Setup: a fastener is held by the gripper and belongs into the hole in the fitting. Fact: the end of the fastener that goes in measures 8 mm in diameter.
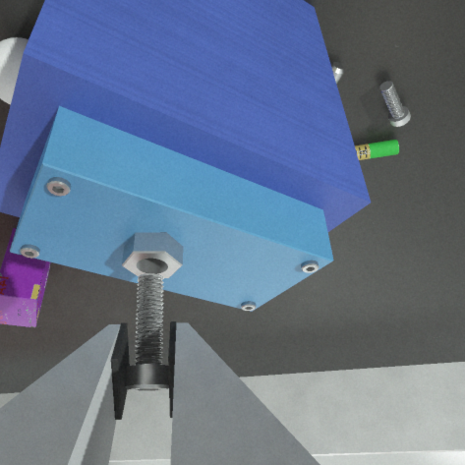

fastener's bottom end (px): (150, 277)
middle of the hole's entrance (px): (152, 266)
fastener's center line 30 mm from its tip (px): (148, 382)
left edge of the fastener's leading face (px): (137, 277)
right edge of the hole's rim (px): (168, 267)
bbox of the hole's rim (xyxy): [136, 258, 168, 273]
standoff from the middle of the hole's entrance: 1.9 mm
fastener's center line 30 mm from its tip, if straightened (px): (142, 378)
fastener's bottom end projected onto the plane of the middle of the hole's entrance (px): (151, 271)
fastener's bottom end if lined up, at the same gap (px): (151, 272)
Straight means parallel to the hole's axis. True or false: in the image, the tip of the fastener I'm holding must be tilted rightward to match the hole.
True
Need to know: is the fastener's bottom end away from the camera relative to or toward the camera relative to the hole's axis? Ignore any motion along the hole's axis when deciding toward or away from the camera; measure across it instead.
away
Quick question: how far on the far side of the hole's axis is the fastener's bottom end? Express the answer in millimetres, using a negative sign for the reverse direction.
+3.4
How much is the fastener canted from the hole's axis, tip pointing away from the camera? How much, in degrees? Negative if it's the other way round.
-9
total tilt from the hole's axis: 10 degrees
